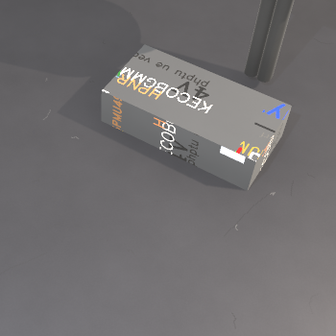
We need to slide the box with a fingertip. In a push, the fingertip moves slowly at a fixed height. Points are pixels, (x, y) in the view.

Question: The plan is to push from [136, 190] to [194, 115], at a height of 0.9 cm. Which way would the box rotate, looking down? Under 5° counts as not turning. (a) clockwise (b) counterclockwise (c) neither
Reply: c
